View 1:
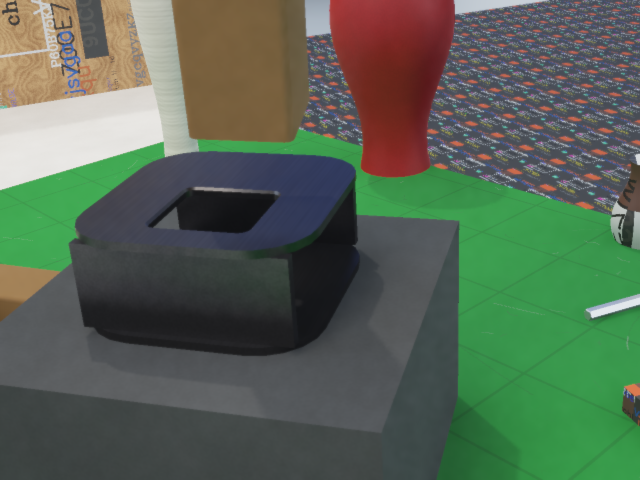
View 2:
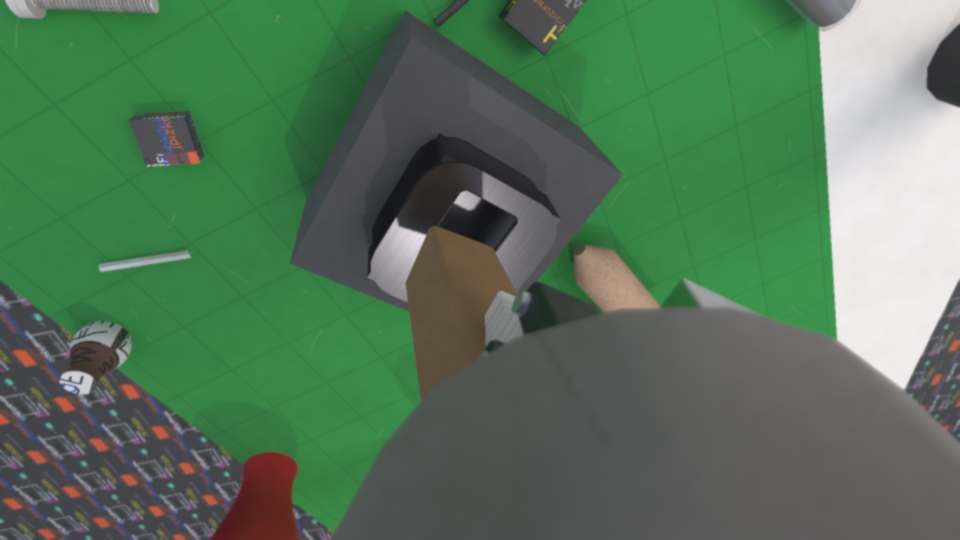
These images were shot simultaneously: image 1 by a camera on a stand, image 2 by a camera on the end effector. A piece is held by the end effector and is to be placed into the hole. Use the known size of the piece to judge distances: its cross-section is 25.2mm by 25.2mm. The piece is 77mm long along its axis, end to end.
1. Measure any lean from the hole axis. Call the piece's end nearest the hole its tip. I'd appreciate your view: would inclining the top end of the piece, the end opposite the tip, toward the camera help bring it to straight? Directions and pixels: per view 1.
No
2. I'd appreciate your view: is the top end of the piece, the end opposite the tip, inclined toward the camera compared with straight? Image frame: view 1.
Yes
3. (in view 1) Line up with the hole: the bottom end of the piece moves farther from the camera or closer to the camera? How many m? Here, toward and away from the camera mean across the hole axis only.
closer, 0.0041 m
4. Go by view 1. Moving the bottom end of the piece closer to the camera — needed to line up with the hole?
yes
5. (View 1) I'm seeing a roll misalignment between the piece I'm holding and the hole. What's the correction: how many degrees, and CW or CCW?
7° CW
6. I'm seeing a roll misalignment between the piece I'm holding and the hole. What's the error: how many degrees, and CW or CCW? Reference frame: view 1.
7° CCW
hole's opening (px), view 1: (214, 208)
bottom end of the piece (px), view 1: (251, 117)
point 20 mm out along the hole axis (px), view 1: (206, 130)
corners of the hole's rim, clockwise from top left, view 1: (144, 226), (188, 187), (281, 192), (245, 232)
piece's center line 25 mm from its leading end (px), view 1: (242, 17)
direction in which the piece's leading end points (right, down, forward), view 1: [0.04, 0.83, 0.55]
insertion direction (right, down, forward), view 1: [0.06, 0.91, 0.41]
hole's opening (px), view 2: (473, 230)
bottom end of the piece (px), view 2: (449, 267)
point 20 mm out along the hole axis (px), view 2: (481, 258)
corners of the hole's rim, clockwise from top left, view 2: (463, 189), (519, 219), (482, 268), (428, 242)
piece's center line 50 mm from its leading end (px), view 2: (473, 341)
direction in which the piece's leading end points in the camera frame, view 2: [-0.18, -0.42, 0.89]
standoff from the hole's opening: 0.0212 m
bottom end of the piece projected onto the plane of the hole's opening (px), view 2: (444, 237)
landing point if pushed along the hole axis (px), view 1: (258, 198)
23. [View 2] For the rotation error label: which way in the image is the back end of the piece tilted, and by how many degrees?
Right, 3°
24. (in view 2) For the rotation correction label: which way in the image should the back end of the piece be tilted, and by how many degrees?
Left, 3°
